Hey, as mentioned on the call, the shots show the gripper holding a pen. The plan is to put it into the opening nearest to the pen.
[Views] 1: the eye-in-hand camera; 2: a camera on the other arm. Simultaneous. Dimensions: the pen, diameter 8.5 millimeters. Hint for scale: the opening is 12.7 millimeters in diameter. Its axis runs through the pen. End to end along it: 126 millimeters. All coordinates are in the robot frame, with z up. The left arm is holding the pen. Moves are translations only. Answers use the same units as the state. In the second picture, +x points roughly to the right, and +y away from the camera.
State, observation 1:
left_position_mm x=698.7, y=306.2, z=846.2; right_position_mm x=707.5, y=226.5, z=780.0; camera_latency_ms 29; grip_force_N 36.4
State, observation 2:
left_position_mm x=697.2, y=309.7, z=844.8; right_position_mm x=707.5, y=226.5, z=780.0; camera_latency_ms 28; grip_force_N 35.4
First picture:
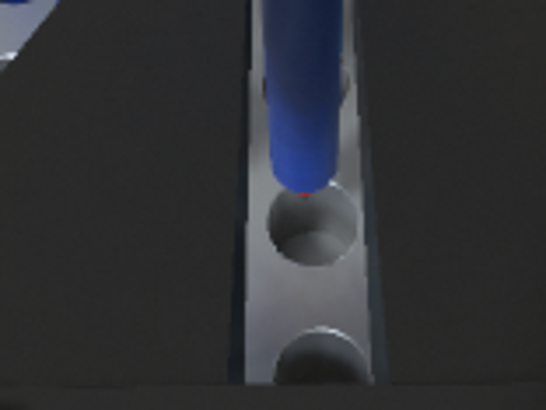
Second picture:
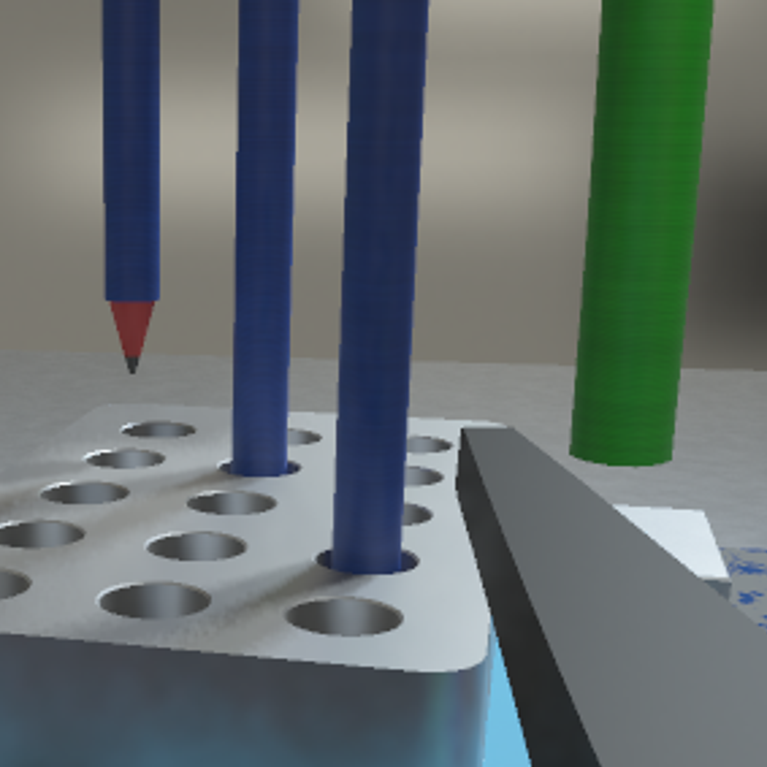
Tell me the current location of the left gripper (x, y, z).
x=697.2, y=309.7, z=844.8

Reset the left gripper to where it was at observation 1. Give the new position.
x=698.7, y=306.2, z=846.2
